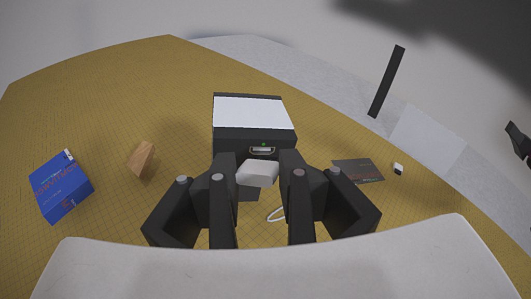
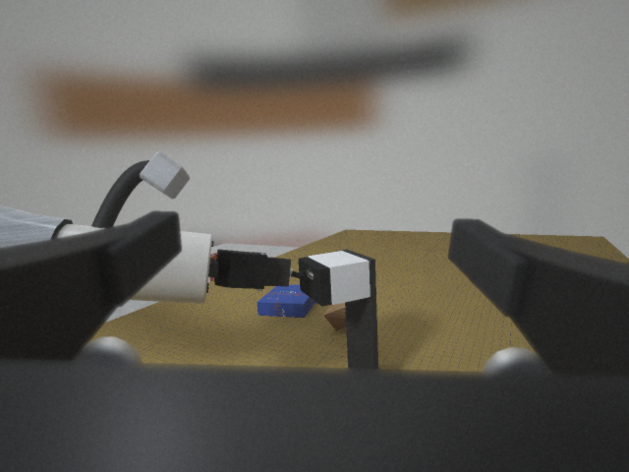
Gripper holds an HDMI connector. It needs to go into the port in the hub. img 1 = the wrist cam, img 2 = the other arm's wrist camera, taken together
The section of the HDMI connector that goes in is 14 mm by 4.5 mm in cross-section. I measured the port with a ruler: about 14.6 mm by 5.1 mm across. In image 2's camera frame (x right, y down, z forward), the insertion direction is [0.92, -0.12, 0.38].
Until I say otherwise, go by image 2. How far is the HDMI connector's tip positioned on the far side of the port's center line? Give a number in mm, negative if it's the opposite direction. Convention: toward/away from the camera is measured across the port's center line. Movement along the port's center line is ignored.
-1.2
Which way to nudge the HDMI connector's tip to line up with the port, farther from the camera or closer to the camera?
farther
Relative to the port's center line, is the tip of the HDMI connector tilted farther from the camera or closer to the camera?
closer
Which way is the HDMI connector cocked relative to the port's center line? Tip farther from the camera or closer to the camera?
closer
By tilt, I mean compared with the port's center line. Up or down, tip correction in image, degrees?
Up 25.0°
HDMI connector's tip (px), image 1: [266, 159]
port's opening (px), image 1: [262, 150]
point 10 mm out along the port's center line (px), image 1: [264, 162]
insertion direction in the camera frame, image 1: [-0.17, -0.66, 0.73]
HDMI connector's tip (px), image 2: [301, 276]
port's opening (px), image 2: [310, 274]
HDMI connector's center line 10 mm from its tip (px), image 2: [291, 273]
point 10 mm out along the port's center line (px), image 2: [299, 276]
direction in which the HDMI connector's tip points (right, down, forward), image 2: [0.97, 0.26, -0.02]
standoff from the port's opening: 8.6 mm
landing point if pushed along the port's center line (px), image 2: [310, 274]
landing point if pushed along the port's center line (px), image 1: [263, 150]
